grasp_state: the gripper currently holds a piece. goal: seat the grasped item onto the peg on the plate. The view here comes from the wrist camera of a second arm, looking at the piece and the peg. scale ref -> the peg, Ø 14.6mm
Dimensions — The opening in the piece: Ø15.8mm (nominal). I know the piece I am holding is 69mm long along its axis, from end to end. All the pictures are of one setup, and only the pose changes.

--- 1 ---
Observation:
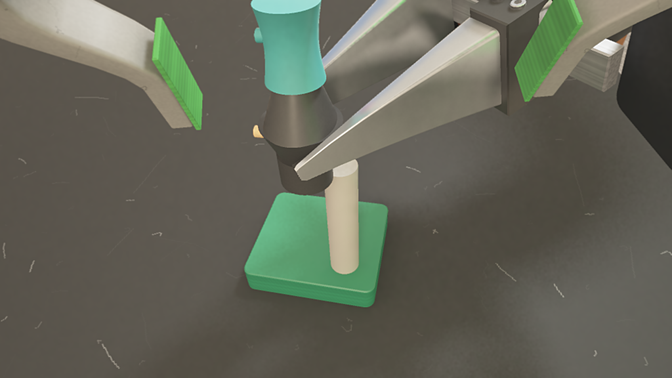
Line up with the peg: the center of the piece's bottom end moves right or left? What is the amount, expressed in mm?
Right, 13.9 mm
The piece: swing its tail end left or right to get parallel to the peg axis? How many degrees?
0.0 degrees
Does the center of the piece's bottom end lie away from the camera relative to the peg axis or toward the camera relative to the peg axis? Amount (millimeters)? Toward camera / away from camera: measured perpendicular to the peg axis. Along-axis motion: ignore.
Toward, 6.4 mm
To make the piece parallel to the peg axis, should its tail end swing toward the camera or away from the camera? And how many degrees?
0.0 degrees
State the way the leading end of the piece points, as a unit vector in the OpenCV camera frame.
[0.04, 0.73, 0.68]

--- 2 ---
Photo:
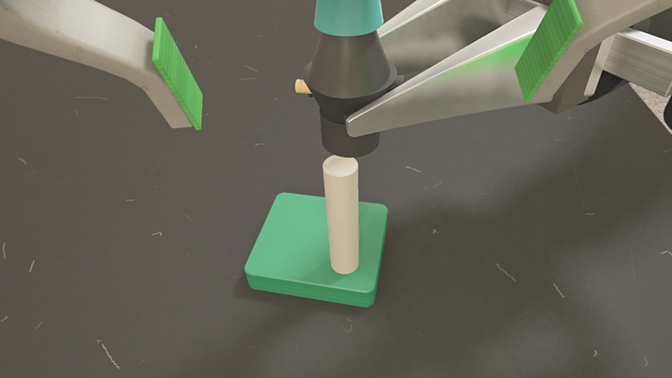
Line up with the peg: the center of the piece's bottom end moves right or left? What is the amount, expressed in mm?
Left, 4.4 mm
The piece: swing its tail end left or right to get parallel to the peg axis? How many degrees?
Left, 0.3 degrees
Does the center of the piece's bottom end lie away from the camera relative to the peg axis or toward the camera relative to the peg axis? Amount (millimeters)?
Toward, 9.0 mm
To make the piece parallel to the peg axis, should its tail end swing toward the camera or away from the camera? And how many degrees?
Away, 0.5 degrees
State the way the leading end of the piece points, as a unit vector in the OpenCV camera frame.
[0.04, 0.73, 0.68]
